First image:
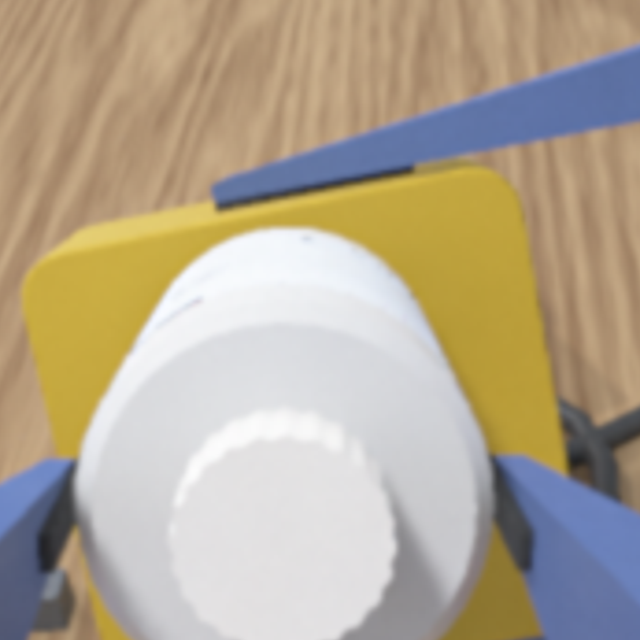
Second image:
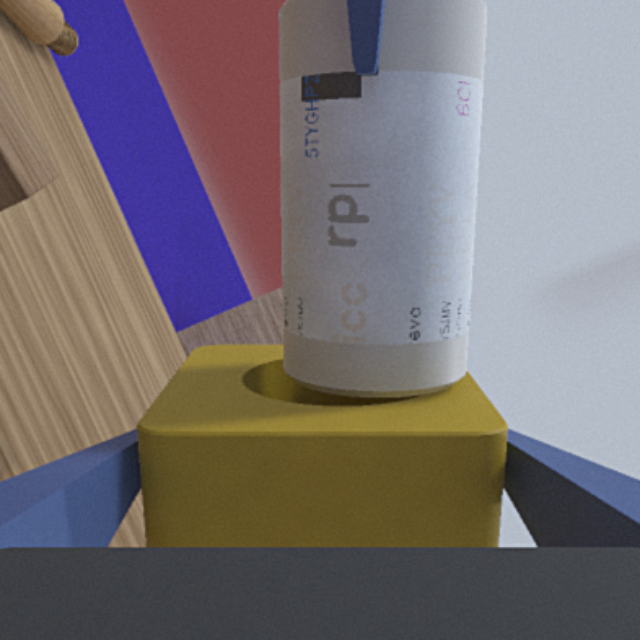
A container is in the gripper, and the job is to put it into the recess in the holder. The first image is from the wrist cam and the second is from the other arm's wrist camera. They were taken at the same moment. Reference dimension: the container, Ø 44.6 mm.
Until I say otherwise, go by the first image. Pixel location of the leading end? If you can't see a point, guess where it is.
(289, 371)
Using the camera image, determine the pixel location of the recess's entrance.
(290, 424)
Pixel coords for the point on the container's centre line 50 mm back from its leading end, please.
(286, 443)
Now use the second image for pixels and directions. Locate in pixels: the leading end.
(373, 374)
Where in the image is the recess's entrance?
(339, 376)
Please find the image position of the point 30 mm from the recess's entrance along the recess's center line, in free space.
(340, 255)
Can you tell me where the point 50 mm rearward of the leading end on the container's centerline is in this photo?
(378, 161)
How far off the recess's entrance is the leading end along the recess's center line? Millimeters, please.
1 mm
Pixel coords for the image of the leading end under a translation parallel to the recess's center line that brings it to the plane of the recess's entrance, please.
(373, 378)
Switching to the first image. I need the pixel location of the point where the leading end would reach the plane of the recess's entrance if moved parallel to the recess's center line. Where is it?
(289, 370)
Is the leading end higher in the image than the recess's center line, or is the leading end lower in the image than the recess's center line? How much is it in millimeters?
higher, 9 mm
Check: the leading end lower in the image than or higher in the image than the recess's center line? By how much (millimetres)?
higher, 9 mm
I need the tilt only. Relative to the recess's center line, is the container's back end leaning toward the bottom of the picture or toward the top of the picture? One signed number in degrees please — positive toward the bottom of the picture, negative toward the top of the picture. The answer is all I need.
0
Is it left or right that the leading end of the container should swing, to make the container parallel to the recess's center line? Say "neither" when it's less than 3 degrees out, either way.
neither
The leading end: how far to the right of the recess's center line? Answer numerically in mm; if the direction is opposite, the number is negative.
0
